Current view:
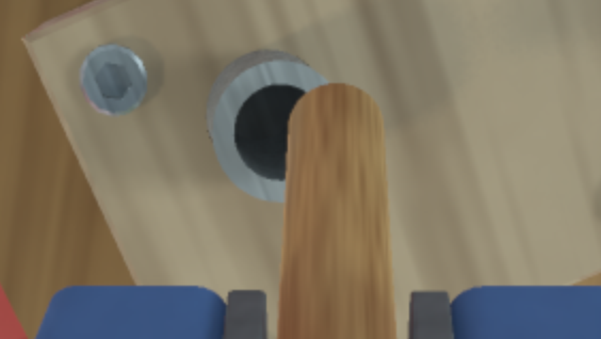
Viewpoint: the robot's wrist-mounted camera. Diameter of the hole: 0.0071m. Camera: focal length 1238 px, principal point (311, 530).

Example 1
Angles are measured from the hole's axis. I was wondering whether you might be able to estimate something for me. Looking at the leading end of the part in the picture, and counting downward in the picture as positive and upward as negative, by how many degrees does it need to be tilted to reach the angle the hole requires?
+19°

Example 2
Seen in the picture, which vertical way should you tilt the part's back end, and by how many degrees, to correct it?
Up, 19°

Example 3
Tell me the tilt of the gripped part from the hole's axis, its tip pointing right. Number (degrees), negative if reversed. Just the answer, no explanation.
7

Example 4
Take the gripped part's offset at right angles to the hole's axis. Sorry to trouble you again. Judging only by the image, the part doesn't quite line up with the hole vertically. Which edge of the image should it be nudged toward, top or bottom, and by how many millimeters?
Bottom, 1.0 mm

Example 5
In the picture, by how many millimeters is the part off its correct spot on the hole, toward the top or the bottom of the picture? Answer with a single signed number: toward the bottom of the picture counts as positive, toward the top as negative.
-1.0 mm
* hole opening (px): (280, 133)
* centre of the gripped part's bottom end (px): (336, 129)
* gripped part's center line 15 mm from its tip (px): (336, 240)
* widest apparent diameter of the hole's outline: 97 px
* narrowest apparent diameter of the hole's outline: 92 px
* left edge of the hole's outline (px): (233, 133)
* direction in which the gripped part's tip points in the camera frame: [0.01, -0.70, 0.72]
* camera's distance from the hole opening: 9.9 cm
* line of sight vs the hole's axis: 9°
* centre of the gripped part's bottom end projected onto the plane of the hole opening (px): (325, 118)
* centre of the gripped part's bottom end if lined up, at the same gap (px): (288, 144)
